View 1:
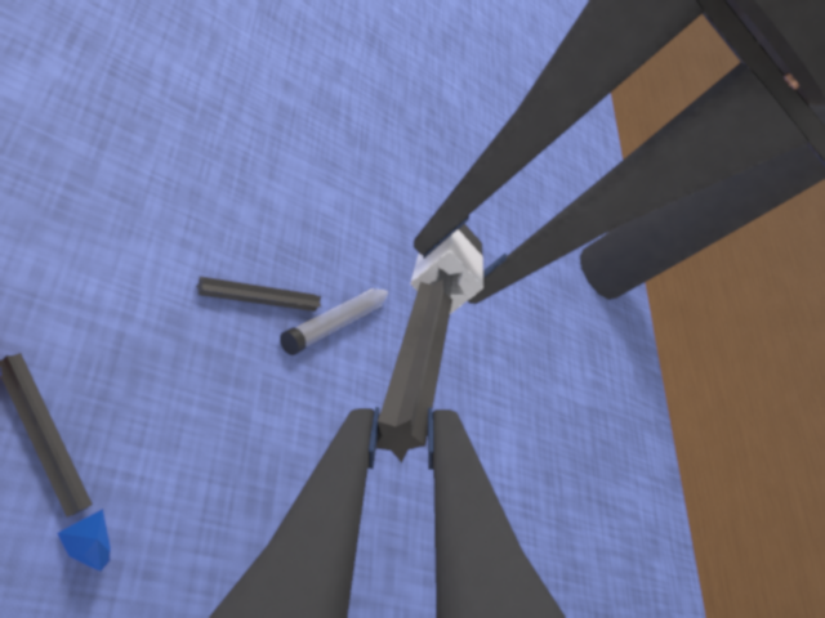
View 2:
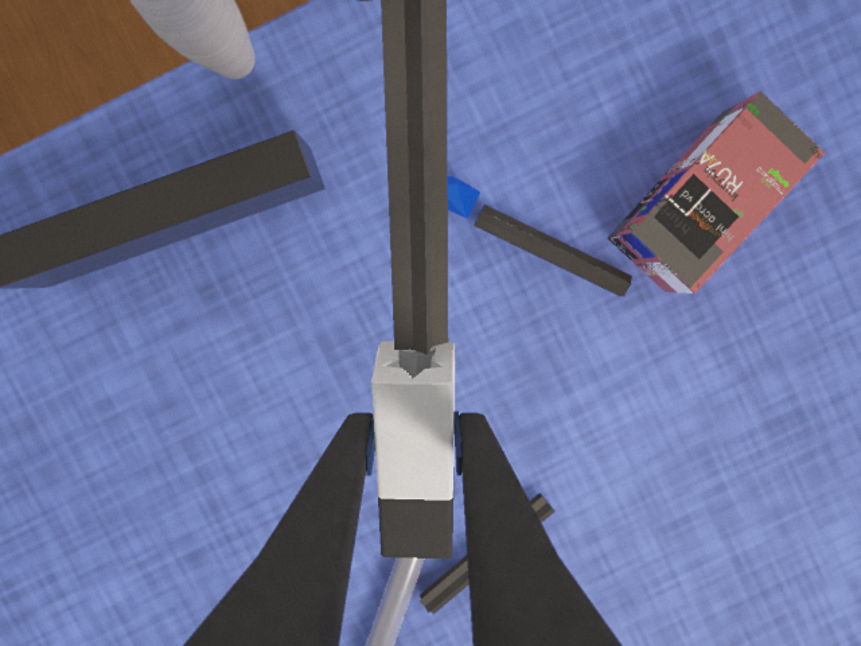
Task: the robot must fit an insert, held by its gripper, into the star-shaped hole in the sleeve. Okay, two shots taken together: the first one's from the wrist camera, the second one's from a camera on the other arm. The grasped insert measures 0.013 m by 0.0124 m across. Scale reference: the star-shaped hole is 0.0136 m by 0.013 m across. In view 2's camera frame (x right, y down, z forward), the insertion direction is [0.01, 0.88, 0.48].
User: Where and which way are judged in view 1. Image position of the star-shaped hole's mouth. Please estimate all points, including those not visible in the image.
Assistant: [446, 285]
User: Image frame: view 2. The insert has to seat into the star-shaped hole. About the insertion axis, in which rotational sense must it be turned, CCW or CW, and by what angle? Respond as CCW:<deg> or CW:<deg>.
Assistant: CW:18.8
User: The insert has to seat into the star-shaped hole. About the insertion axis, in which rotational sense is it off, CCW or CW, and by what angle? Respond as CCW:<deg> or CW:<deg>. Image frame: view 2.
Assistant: CCW:18.8
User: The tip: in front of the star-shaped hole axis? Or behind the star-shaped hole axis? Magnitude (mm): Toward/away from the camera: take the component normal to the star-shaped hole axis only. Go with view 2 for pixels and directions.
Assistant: 5.2 mm behind
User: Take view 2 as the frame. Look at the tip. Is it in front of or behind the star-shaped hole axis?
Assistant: Behind
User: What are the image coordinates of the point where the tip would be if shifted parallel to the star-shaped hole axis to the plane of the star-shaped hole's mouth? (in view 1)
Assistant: [434, 293]
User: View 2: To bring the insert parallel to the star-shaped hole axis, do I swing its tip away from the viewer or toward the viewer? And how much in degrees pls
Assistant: 3.4° away
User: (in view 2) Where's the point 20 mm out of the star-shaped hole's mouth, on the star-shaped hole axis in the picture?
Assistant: [413, 281]
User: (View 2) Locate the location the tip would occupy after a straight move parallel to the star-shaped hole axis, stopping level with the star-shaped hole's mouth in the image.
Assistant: [419, 349]
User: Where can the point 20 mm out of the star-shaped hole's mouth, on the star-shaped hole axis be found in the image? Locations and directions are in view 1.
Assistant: [443, 306]
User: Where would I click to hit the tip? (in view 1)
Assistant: [433, 295]
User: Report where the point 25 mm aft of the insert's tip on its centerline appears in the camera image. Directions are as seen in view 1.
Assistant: [426, 325]
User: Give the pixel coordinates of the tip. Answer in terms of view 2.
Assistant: [419, 342]
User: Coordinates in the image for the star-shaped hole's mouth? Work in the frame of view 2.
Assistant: [414, 360]
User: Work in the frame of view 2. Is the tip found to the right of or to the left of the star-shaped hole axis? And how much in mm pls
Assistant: 1.1 mm right
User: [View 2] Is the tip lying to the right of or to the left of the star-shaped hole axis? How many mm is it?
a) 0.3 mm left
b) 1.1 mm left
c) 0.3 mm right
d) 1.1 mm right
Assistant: d
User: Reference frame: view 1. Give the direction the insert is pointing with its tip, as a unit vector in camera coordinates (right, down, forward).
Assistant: [0.12, -0.42, 0.90]
